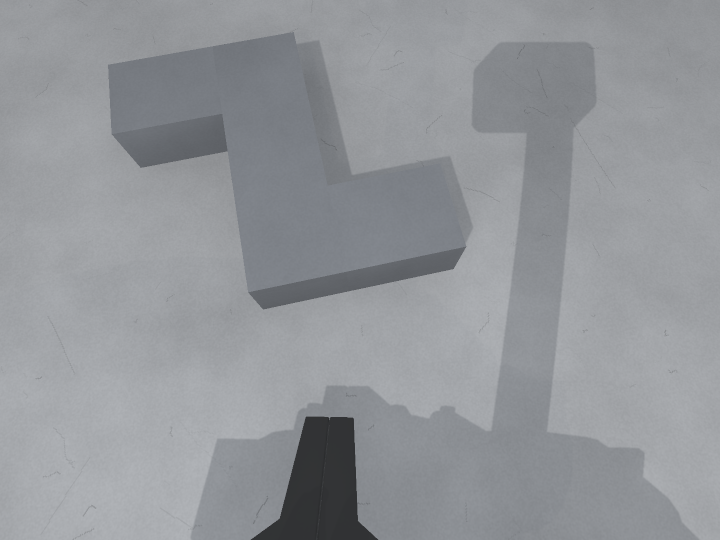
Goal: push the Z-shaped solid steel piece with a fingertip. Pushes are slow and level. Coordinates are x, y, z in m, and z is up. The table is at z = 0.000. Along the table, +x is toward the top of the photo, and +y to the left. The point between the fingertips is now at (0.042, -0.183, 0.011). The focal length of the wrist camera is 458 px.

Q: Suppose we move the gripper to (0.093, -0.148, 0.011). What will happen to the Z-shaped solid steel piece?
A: It slides, and turns clockwise by about 10° (seen from above).

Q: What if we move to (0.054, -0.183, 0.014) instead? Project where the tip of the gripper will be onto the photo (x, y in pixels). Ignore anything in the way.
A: (332, 384)
